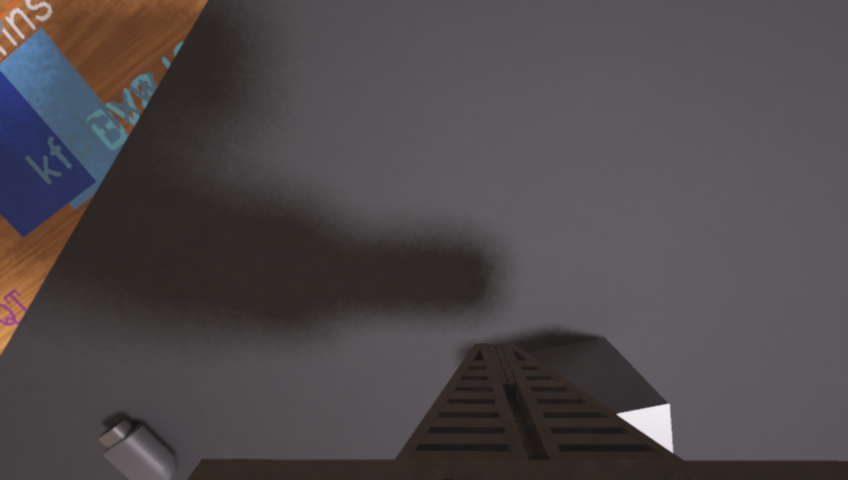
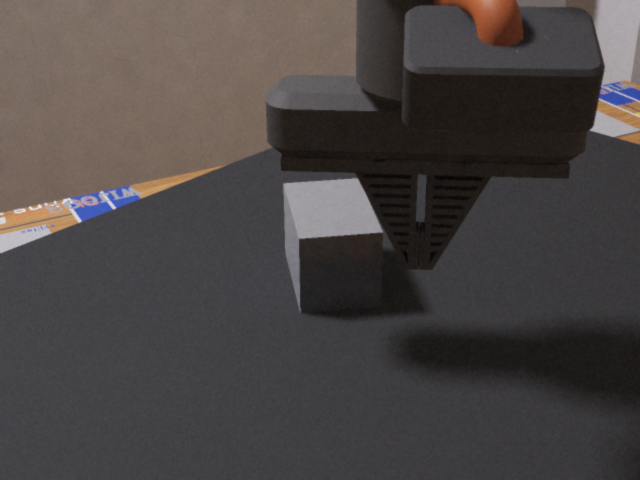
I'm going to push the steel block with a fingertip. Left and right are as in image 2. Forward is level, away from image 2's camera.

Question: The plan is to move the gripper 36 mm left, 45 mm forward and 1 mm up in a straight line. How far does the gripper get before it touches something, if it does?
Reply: About 22 mm
